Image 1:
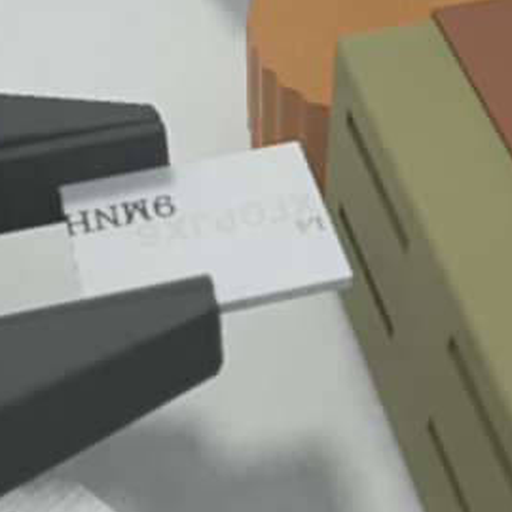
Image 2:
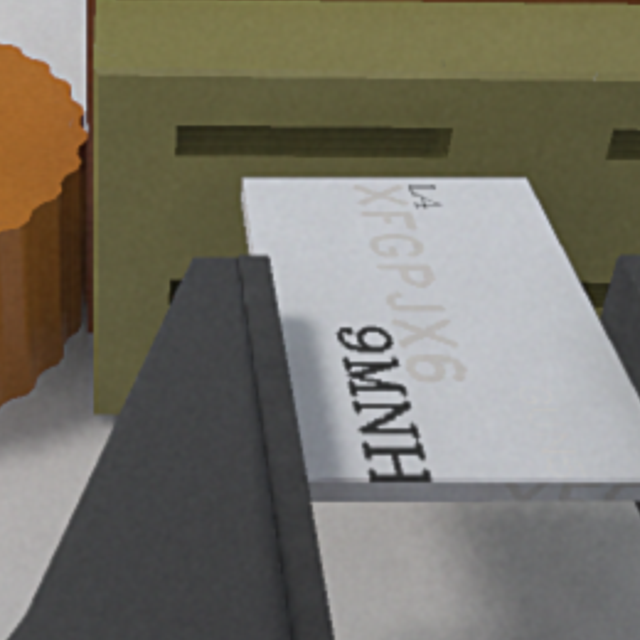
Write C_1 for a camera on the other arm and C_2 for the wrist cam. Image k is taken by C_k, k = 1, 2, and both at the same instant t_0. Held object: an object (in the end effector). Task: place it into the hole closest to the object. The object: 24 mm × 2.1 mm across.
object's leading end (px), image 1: [323, 210]
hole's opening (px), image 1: [375, 179]
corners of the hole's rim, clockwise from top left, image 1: [347, 106], [409, 240], [405, 258], [346, 124]
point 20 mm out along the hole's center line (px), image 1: [228, 208]
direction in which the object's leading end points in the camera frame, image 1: [0.97, -0.22, 0.13]
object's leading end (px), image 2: [382, 187]
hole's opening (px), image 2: [313, 141]
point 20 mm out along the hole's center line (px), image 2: [349, 285]
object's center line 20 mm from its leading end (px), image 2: [437, 354]
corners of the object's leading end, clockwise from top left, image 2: [242, 177], [525, 177], [521, 197], [241, 197]
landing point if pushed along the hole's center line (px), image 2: [365, 132]
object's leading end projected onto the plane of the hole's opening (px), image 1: [387, 198]
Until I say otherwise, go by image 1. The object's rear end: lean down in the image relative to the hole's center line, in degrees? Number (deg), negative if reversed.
0
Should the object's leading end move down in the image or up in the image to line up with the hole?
up
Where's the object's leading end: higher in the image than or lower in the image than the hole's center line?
lower
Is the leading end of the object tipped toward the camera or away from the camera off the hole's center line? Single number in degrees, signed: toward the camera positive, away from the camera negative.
0
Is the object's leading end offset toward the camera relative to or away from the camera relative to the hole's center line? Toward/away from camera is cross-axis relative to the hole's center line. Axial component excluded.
toward
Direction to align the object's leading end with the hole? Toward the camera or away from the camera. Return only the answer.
away
